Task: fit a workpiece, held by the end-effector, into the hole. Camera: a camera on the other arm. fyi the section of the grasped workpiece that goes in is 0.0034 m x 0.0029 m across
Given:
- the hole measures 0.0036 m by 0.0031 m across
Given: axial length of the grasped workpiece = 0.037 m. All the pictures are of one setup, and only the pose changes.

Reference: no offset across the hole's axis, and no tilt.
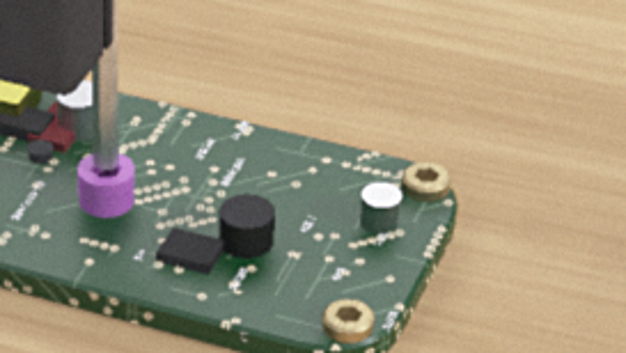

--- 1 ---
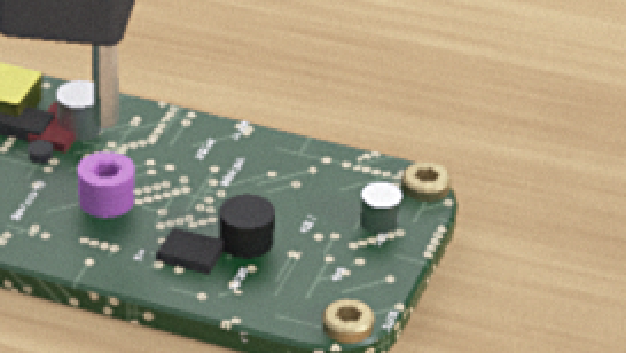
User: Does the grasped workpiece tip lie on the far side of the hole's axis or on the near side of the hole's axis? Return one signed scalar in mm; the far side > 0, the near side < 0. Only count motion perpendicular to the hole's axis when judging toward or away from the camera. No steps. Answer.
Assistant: 0

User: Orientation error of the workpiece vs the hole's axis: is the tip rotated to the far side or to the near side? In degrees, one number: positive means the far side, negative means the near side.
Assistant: 0

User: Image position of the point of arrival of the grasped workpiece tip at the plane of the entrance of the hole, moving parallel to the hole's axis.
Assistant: [106, 169]
